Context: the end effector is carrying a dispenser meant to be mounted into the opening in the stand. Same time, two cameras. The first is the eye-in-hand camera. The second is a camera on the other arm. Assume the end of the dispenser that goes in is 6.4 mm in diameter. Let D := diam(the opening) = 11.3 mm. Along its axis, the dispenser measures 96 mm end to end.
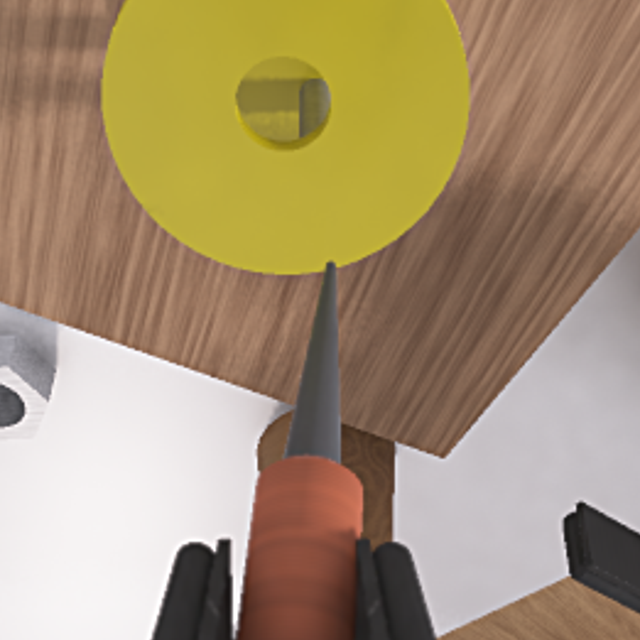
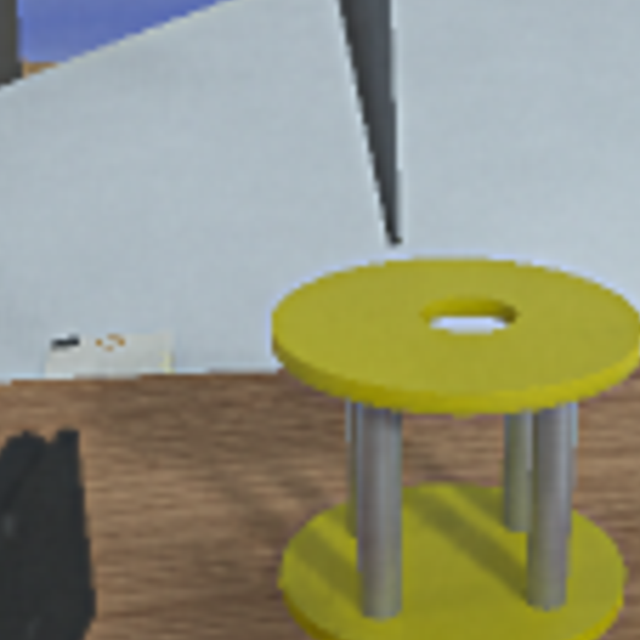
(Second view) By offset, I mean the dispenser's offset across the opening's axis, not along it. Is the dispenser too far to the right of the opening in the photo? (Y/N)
N
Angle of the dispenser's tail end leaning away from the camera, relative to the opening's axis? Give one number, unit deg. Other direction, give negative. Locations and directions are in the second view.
+1
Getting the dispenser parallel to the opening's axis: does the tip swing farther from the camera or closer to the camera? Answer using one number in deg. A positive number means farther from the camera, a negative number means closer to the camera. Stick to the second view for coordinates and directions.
+1
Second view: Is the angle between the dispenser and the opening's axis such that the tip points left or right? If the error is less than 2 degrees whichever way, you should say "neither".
Right
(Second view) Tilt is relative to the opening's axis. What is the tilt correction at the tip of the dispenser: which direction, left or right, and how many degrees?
Left, 7°
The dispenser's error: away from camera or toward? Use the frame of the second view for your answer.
Toward the camera.
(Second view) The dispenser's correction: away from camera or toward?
Away from the camera.
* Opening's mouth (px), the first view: [283, 105]
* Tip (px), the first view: [331, 265]
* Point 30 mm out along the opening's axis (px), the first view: [281, 256]
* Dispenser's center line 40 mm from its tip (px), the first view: [304, 541]
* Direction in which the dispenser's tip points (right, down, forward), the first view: [0.09, -0.82, 0.56]
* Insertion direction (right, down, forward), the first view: [0.00, -0.77, 0.63]
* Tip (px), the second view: [394, 244]
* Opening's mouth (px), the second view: [469, 313]
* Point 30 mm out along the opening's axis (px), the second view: [474, 57]
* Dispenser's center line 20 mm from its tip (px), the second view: [371, 57]
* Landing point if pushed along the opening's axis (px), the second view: [394, 351]
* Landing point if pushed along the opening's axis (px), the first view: [328, 208]
